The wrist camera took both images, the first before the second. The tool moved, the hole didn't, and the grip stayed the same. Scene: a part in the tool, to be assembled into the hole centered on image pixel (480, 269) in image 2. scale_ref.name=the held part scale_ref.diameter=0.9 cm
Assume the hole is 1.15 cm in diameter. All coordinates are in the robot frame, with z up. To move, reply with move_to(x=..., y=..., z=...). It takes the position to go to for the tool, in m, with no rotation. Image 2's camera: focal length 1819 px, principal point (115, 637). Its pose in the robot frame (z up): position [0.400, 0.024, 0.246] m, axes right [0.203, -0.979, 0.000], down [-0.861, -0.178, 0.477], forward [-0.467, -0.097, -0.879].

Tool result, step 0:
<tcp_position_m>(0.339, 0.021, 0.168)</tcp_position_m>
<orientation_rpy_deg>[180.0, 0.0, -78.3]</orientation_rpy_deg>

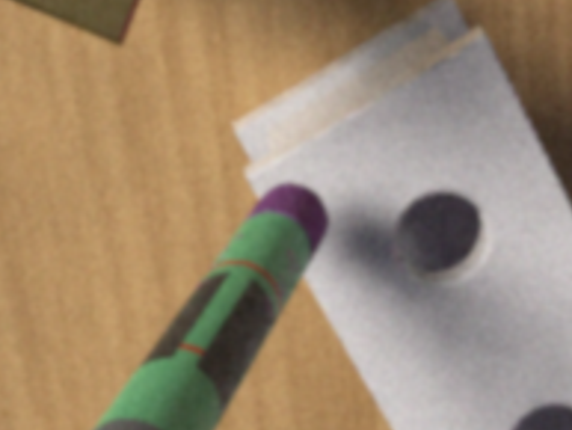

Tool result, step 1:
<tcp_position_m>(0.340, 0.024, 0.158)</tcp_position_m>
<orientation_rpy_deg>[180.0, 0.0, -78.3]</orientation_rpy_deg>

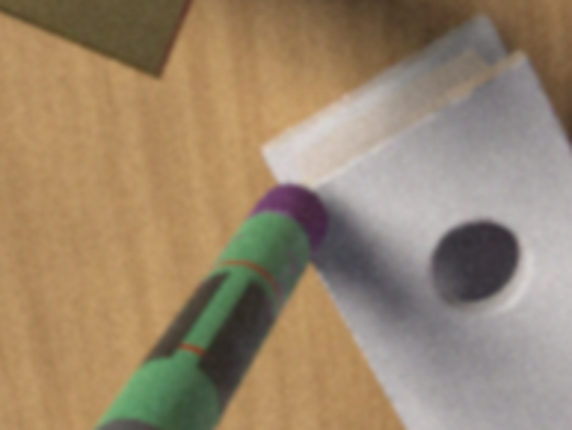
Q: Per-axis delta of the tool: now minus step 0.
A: (0.001, 0.003, -0.010)
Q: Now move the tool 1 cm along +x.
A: move_to(x=0.350, y=0.024, z=0.158)
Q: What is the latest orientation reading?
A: [180.0, 0.0, -78.3]
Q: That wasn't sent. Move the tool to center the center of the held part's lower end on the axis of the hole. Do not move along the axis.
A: move_to(x=0.338, y=0.000, z=0.158)
